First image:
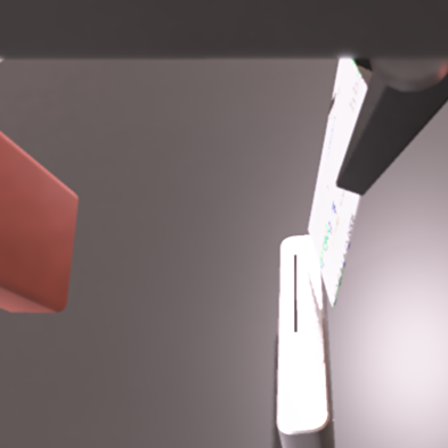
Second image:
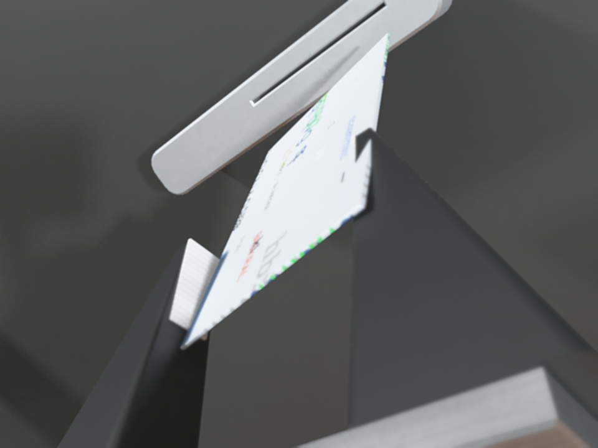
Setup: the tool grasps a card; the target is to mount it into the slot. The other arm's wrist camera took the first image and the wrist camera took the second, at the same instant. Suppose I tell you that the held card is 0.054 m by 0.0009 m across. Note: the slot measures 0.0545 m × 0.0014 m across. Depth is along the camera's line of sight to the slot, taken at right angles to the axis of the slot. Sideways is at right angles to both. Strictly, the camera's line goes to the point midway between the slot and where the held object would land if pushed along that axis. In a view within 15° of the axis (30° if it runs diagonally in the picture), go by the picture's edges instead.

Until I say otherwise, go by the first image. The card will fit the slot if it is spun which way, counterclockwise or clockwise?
clockwise
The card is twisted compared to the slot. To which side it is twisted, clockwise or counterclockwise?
Counterclockwise
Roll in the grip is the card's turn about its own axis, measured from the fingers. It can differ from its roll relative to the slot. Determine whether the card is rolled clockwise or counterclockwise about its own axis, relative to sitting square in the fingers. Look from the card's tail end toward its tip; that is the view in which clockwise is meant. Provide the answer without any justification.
Counterclockwise
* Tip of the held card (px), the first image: (320, 266)
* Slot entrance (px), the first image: (295, 290)
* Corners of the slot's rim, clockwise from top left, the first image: (293, 255), (296, 254), (297, 330), (294, 330)
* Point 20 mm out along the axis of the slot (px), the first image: (289, 255)
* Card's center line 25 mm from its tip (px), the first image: (330, 219)
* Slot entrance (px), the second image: (313, 57)
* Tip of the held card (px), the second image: (324, 97)
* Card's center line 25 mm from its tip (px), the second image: (311, 135)
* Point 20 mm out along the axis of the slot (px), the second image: (293, 66)
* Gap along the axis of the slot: 12.5 mm
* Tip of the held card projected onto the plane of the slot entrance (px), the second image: (335, 90)
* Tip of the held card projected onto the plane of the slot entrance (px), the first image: (323, 288)
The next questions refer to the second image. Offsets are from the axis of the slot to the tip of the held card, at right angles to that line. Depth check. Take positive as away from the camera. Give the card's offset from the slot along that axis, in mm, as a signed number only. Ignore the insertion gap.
-1.3
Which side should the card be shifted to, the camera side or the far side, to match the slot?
The far side, 1.3 mm.
